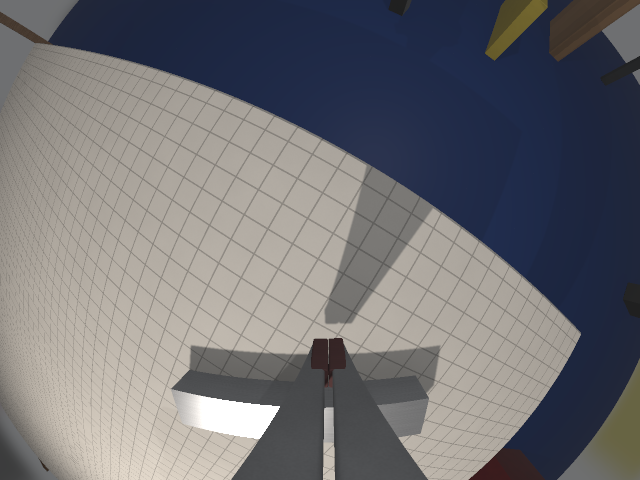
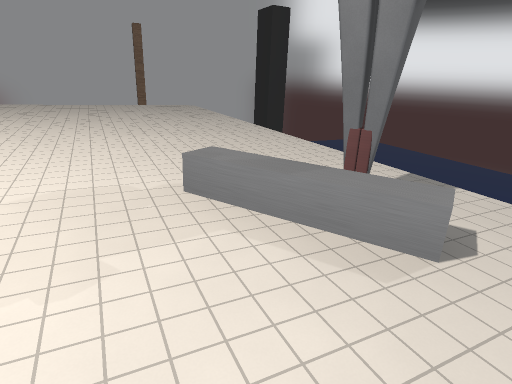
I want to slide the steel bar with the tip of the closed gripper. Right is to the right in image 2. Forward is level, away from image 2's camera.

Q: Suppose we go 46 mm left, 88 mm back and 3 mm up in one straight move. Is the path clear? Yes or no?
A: No
